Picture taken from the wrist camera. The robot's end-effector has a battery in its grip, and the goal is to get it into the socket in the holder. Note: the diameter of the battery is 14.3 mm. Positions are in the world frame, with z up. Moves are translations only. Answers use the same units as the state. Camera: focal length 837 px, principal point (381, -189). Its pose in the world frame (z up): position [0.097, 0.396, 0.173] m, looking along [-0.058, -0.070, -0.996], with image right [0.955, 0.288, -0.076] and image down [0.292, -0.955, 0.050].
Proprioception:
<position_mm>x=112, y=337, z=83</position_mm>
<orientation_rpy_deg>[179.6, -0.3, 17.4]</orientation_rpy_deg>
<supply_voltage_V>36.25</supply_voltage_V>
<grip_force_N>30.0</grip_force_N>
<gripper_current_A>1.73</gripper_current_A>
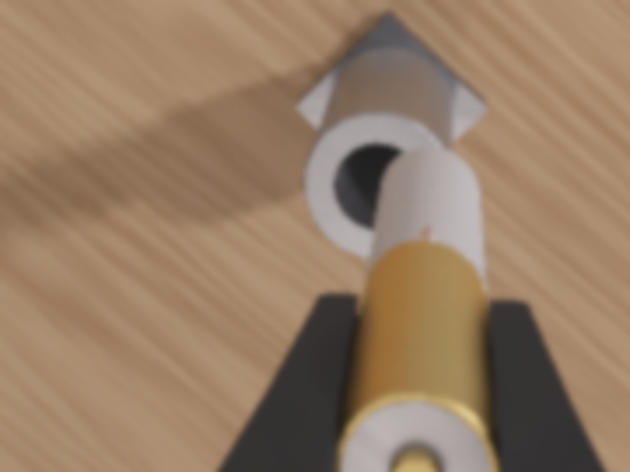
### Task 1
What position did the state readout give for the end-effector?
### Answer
x=112, y=337, z=83

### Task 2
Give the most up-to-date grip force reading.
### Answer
30.0 N
